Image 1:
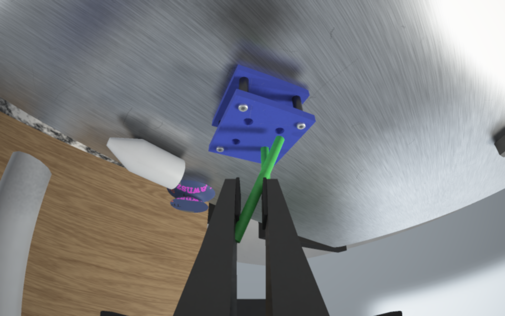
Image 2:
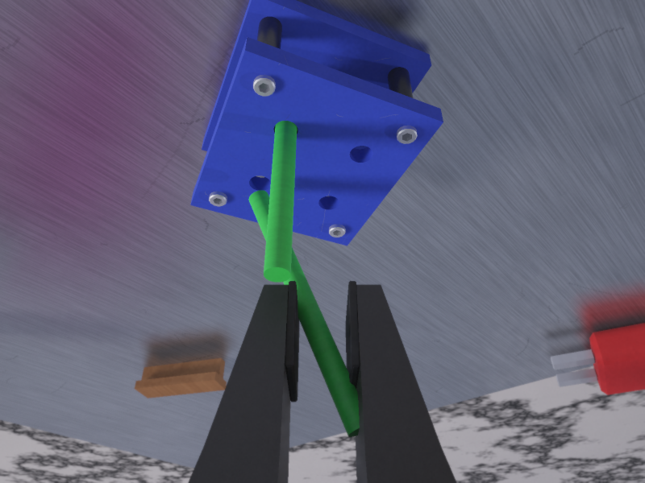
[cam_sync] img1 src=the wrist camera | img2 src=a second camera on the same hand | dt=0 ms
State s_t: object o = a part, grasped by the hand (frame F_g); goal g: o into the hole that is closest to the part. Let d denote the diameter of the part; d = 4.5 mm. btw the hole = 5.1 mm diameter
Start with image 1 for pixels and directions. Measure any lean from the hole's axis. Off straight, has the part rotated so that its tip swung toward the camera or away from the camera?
Away from the camera

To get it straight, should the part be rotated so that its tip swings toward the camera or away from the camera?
Toward the camera

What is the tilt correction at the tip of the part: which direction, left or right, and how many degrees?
Left, 21°

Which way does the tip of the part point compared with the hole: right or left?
Right

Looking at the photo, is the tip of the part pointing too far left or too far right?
It's pointing too far right.
